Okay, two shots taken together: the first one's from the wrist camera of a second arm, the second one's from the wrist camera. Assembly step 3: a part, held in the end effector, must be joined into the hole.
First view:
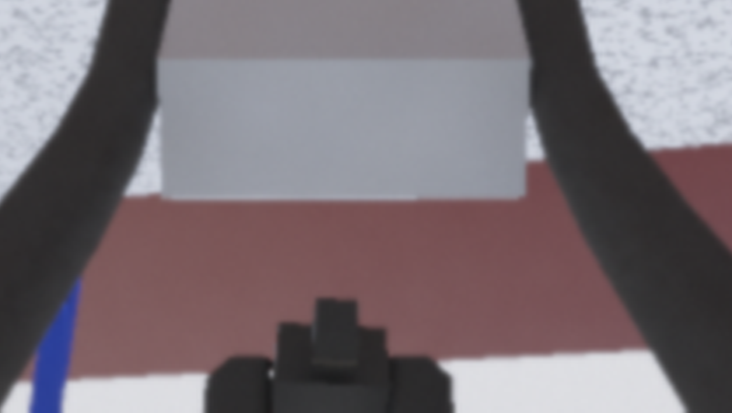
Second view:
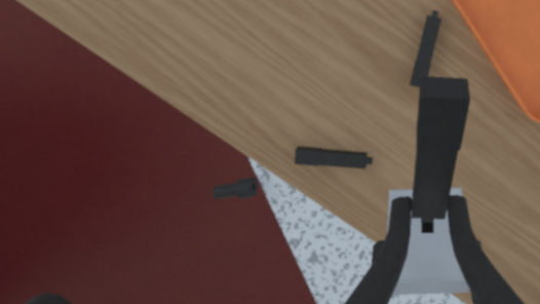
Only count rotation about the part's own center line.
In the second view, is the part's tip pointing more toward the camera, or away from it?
Away

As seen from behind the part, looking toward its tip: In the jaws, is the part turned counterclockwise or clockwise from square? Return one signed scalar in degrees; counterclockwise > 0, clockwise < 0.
-1
